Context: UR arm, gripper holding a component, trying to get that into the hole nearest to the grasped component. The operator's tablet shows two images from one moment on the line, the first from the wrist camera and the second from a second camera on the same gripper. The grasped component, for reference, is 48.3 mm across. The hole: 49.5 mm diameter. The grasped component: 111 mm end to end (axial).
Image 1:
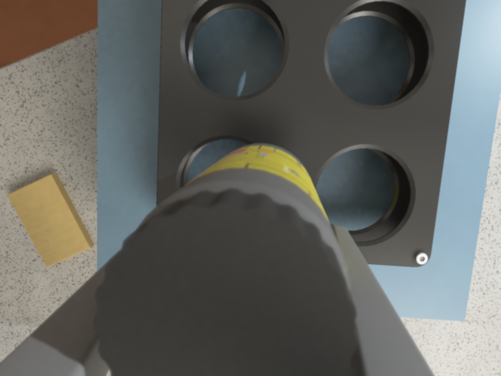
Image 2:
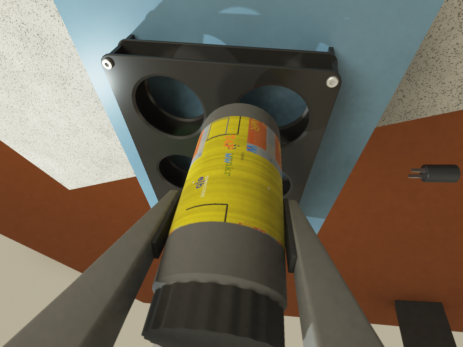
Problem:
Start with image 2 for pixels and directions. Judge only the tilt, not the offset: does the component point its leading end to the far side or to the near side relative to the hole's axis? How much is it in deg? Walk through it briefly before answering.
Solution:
If it were straight, the component would be seen about 41° from end-on
It's seen about 38° from end-on
Its back end leans 41 - 38 = 3° to the near side, so its leading end points to the far side
So: 3° to the far side

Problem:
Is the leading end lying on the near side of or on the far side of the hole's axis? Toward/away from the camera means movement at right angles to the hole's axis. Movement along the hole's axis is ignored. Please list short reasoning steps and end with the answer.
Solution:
Leading end at (240, 135), hole at (270, 120)
Gap along the axis ≈ 18.3 mm
Pushed straight in, it lands at (244, 118)
Its miss has a component of 2.0 px to the far side
Scale that way ≈ 1.22 px/mm
Offset = 2.0 / 1.22 = 1.6 mm
So: Far side

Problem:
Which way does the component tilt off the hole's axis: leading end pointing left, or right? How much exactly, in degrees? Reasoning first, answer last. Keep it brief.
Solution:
Leading end at (240, 135)
50 mm back along its center line: (232, 198)
If it were straight, that would be at (225, 201)
The difference has a component of 6.5 px right
At about 2.02 px/mm, that's 6.5 / 2.02 = 3.2 mm
Its back end leans asin(3.2 / 50) = 4° that way, so its leading end points left
So: 4° left

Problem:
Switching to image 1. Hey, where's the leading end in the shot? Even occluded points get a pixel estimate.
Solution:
(260, 194)

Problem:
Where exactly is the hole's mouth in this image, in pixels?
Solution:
(226, 187)

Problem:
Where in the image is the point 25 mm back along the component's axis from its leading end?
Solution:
(256, 208)

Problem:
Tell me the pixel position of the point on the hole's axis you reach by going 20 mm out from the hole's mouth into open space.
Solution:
(223, 193)

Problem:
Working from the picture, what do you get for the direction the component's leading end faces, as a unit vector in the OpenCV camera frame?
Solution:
[0.09, -0.19, 0.98]

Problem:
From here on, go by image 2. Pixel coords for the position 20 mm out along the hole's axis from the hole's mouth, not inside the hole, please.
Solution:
(268, 140)

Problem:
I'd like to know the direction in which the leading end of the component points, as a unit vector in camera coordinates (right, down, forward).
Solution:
[0.11, -0.72, 0.69]

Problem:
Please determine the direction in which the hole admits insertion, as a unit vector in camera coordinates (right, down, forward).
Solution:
[0.18, -0.75, 0.64]

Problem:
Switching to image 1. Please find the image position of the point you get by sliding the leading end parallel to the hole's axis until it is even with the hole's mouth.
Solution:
(260, 188)

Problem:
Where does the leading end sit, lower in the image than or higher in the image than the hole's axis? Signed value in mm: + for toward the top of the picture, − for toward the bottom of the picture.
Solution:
-0.7

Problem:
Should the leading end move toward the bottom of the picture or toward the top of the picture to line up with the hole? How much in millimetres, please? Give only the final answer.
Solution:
0.7 mm up
